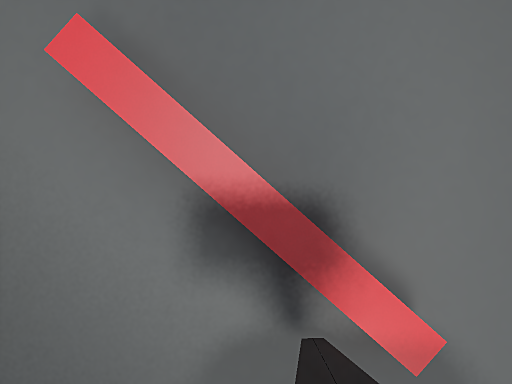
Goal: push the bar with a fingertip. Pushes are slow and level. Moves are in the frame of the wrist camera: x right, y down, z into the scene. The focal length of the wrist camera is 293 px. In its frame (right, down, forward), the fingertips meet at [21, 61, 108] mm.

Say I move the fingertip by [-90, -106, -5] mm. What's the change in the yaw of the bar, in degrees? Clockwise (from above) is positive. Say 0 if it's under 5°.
0

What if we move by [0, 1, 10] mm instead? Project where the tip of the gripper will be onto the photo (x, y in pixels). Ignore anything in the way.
[307, 344]
